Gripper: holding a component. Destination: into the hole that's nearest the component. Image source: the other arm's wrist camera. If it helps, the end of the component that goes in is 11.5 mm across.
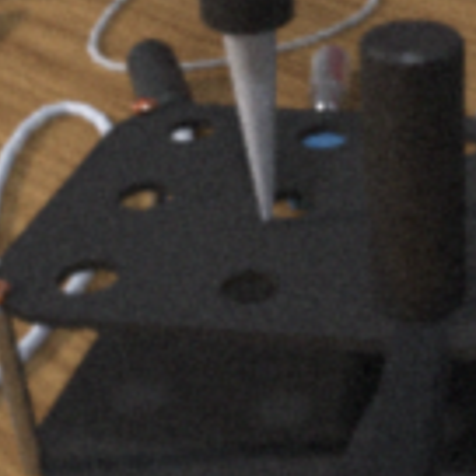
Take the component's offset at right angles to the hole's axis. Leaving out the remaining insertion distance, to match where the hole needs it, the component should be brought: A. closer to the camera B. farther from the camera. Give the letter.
B

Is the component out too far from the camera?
No

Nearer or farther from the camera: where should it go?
farther

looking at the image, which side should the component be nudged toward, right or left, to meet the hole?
right

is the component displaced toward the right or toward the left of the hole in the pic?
toward the left

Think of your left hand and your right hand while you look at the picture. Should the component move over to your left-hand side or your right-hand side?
It should move over to the right-hand side.
